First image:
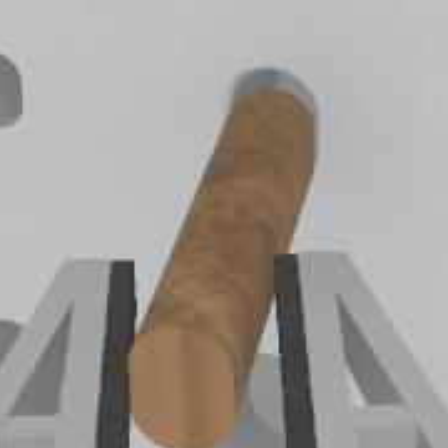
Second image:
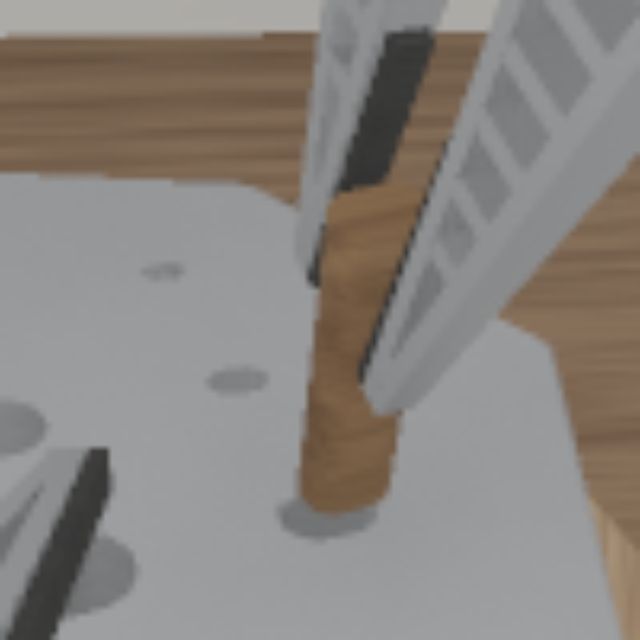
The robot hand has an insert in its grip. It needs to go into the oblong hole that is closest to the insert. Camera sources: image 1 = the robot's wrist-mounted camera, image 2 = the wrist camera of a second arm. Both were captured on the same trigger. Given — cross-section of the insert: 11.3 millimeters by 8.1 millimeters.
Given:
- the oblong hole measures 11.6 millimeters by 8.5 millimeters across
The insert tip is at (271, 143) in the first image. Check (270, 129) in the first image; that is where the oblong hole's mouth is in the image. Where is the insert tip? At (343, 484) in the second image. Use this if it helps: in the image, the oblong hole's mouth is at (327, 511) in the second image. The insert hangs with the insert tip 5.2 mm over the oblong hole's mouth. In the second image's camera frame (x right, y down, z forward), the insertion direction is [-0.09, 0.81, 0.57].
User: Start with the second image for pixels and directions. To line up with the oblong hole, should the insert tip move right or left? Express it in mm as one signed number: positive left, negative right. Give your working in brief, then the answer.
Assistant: Tip at (343, 484), oblong hole at (327, 511)
Gap along the axis ≈ 5.2 mm
Pushed straight in, it lands at (340, 518)
Its miss has a component of 13.6 px right
Scale that way ≈ 8.3 px/mm
Offset = 13.6 / 8.3 = 1.6 mm
Answer: 1.6
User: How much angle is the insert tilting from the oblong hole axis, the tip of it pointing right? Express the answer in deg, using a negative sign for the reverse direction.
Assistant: -2
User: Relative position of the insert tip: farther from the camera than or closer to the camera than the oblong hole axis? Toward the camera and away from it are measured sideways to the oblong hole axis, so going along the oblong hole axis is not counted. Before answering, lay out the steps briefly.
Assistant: The second image: tip at (343, 484), oblong hole at (327, 511)
The first image: tip at (271, 143), oblong hole at (270, 129)
Let g be the gap along the axis, d the offset away from the second image's camera, and s the offset to the right in the second image
s ≈ 1.6 mm
In the second image it looks 3.3 mm out along the axis: 0.77 g + 0.63 d = 3.3
In the first image it looks 0.9 mm across the axis (right is positive): -0.99 d - 0.14 s = 0.9
Solving: g = 5.2 mm, d = -1.1 mm
Answer: Closer
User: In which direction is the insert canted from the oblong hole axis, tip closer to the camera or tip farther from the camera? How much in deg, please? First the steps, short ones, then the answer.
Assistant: Tip at (343, 484)
30 mm back along its center line: (369, 296)
If it were straight, that would be at (363, 268)
The difference has a component of 24.5 px closer to the camera
At about 4.88 px/mm, that's 24.5 / 4.88 = 5.0 mm
Its tail end leans asin(5.0 / 30) = 10° that way, so its tip points farther from the camera
Answer: 10° farther
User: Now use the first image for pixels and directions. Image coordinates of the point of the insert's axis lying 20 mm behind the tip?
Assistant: (232, 249)
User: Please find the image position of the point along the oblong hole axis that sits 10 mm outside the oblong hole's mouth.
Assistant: (235, 170)
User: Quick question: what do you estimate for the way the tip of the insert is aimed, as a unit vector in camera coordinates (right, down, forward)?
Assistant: [0.24, -0.47, 0.85]
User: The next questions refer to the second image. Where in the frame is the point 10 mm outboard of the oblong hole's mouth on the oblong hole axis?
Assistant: (333, 445)
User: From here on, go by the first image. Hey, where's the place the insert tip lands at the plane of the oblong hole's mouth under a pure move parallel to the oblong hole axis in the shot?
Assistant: (288, 122)
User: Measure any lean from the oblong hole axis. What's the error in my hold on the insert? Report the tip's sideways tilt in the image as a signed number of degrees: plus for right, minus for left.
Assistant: -9°
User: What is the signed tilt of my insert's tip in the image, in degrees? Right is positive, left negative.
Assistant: -9°
